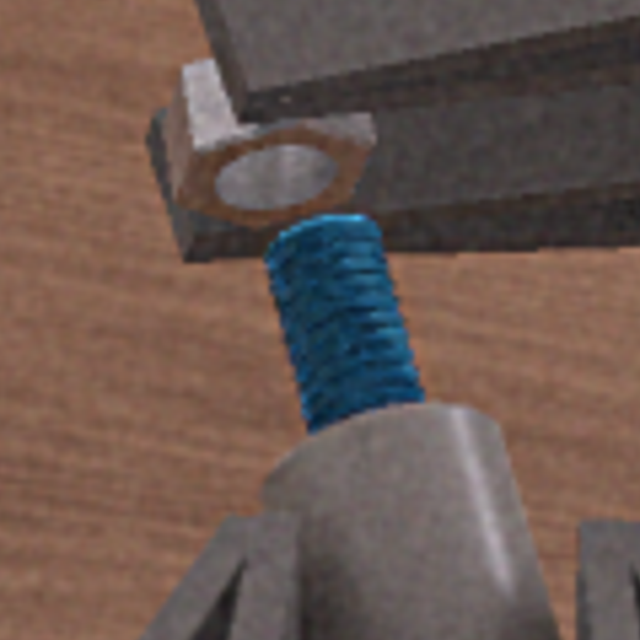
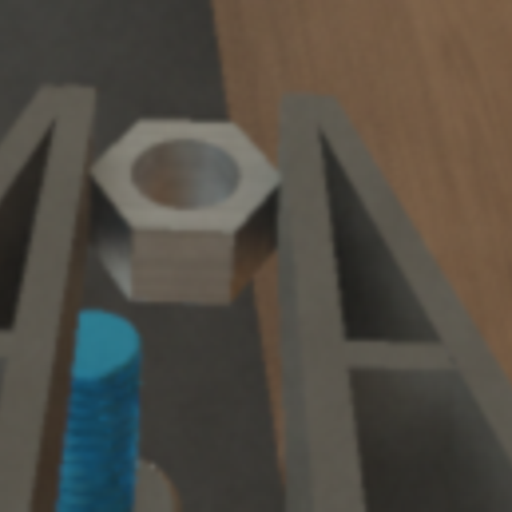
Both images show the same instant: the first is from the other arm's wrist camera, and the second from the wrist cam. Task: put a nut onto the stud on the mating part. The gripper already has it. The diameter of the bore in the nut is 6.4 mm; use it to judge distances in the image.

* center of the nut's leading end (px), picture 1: (275, 178)
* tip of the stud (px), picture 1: (320, 242)
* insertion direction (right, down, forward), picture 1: [0.28, 0.78, -0.56]
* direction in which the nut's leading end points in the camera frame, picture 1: [0.20, 0.78, -0.60]
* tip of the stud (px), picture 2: (91, 340)
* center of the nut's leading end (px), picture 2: (182, 247)
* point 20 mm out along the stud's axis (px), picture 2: (101, 30)
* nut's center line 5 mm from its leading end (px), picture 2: (185, 175)
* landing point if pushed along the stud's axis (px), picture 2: (177, 348)
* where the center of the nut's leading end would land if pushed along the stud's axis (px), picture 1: (305, 291)
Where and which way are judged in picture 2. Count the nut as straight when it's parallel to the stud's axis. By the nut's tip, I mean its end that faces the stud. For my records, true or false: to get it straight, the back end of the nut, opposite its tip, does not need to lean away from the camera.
False
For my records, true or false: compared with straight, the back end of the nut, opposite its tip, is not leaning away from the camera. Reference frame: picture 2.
True
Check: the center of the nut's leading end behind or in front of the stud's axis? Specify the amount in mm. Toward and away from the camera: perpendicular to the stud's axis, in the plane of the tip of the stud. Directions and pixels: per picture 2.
0.5 mm in front
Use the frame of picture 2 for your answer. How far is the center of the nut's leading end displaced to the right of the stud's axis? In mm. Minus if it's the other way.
5.1
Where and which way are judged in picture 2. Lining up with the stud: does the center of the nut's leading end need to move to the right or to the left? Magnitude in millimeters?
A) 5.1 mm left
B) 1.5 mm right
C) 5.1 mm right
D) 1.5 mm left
A
